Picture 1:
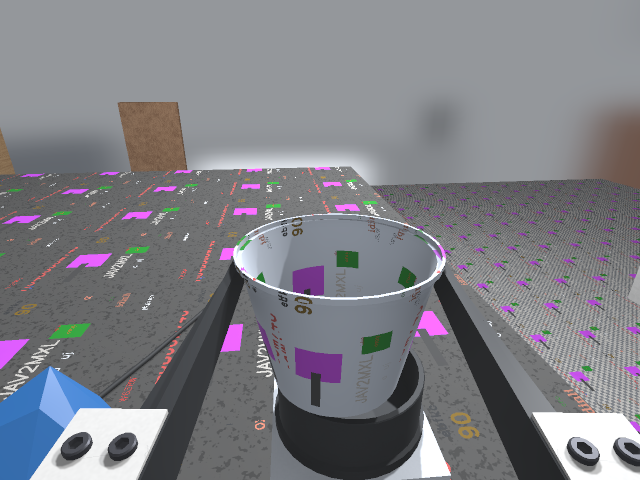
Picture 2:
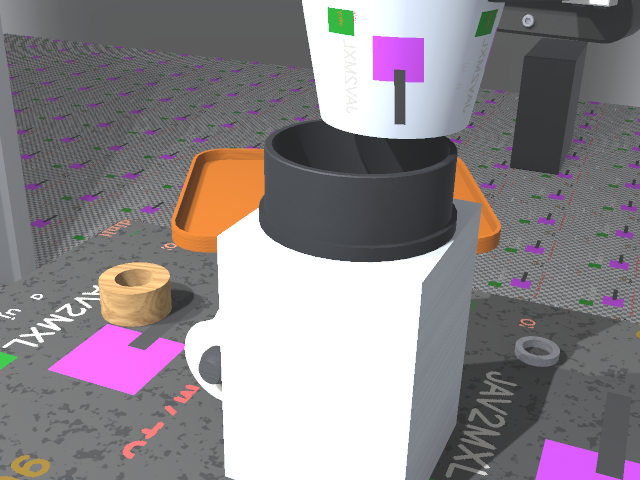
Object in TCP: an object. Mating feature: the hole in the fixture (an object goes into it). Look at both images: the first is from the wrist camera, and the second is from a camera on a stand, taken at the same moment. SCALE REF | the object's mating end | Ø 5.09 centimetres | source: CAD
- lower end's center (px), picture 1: [336, 367]
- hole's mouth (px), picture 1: [349, 364]
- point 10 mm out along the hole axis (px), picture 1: [350, 346]
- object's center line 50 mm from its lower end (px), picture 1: [338, 258]
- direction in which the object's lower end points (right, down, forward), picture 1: [0.00, 0.92, 0.40]
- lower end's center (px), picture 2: [394, 116]
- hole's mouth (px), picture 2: [360, 143]
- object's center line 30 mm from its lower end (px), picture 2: [399, 28]
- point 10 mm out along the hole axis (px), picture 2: [362, 115]
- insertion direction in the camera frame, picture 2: [-0.02, 0.91, 0.42]
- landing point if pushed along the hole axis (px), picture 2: [392, 139]
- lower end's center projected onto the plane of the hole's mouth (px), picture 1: [335, 382]

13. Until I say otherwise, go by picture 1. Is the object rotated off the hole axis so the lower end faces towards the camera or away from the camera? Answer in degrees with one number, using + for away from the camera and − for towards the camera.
0

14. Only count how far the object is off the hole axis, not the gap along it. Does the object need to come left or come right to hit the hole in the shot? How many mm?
Right, 6.0 mm

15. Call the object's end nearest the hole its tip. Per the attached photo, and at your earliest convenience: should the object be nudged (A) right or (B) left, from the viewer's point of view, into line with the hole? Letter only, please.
A

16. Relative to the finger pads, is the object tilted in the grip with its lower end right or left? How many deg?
0°

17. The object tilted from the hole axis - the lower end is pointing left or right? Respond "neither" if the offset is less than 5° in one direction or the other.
neither

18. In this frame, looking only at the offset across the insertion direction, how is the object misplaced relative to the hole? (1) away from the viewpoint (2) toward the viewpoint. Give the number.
2

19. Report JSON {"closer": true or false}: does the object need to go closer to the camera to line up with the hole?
{"closer": false}
